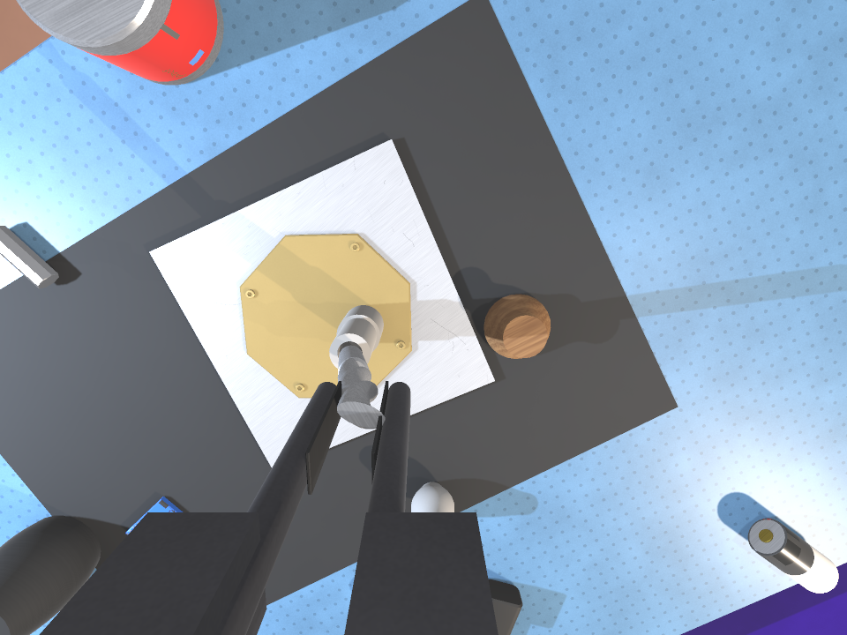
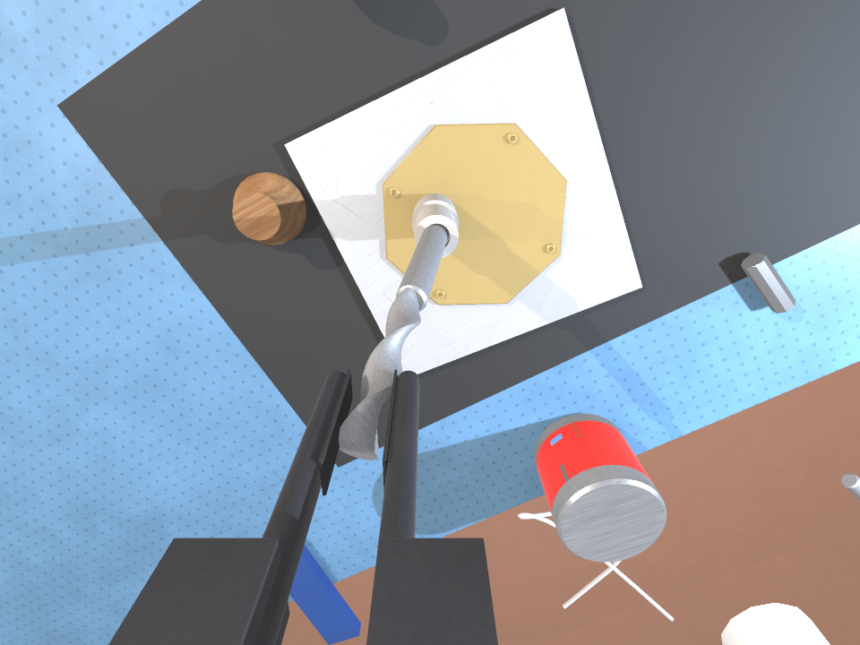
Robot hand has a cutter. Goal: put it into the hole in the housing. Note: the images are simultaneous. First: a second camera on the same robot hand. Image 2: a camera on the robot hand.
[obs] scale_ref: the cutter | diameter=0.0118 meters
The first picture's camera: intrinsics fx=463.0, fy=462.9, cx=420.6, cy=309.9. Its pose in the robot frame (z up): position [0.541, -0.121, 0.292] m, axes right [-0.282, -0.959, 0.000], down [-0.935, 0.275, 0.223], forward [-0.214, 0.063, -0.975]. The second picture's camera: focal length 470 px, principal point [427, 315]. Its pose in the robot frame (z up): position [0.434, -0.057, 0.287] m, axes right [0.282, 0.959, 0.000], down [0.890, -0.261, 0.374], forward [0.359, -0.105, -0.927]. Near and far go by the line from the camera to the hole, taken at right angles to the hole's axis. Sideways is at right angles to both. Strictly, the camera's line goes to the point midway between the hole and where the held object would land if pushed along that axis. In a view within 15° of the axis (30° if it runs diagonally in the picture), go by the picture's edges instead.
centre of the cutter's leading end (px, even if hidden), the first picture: [350, 357]
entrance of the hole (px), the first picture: [349, 353]
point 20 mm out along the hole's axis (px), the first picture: [343, 367]
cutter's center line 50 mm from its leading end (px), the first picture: [353, 370]
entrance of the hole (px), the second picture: [436, 237]
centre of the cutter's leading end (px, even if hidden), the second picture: [434, 236]
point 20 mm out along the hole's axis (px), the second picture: [437, 247]
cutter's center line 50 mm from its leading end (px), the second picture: [413, 292]
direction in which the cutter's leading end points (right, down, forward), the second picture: [0.17, -0.56, 0.81]
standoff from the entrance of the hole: 2.5 mm
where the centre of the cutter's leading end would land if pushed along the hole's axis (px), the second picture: [434, 234]
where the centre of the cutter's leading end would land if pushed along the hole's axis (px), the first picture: [351, 355]
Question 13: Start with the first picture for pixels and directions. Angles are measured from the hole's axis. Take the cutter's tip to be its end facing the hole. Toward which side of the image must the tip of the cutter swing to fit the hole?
Right
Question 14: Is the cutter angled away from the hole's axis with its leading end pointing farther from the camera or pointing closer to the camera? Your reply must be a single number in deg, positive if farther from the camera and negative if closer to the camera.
+15.3
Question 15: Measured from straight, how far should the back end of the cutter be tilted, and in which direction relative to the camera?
15.3°, away from the camera
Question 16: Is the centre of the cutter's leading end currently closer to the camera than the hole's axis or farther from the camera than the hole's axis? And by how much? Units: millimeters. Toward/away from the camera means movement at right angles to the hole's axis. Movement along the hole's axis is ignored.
farther, 0.6 mm
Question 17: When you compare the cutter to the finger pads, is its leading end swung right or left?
left
